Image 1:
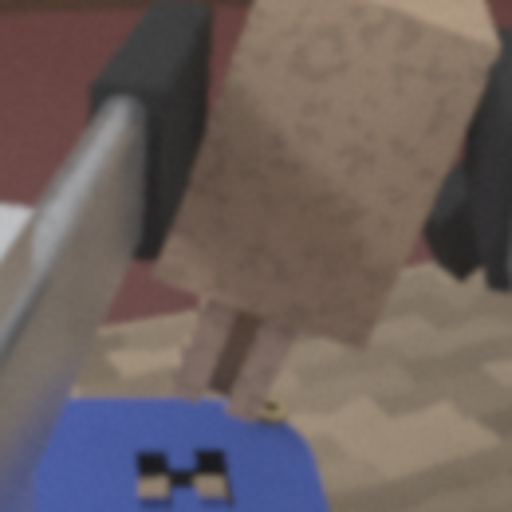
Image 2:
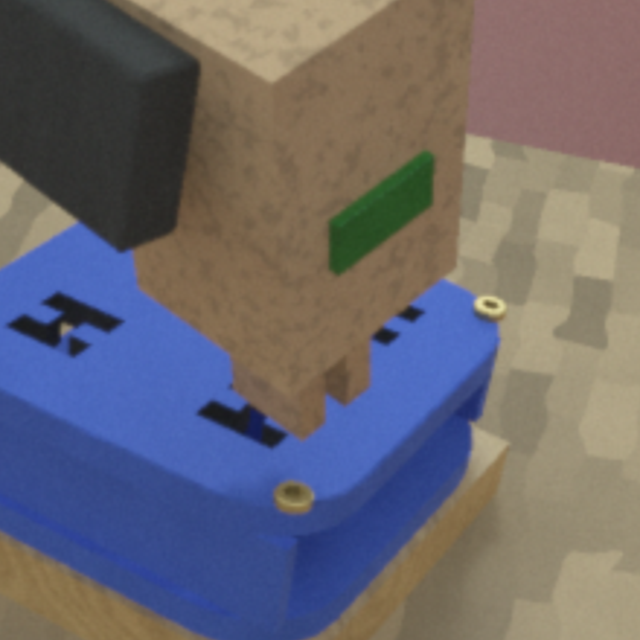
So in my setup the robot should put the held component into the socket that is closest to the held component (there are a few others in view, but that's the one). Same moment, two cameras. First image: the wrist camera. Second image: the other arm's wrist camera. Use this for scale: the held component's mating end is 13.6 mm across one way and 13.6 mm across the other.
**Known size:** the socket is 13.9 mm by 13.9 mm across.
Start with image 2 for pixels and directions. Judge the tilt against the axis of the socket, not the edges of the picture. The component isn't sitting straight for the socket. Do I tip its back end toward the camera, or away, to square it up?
Away
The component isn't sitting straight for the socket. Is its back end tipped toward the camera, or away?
Toward
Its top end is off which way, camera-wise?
Toward the camera.
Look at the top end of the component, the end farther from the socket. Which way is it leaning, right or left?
Left
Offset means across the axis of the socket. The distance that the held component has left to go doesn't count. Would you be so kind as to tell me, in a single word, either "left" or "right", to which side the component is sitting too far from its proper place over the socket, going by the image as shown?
right
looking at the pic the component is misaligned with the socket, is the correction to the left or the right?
to the left
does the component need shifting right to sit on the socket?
no
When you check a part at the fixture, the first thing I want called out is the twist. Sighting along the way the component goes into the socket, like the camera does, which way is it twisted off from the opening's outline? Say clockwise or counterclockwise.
clockwise
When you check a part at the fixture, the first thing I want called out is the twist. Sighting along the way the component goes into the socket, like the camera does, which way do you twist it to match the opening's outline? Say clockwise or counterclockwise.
counterclockwise
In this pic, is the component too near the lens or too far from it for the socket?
Too near
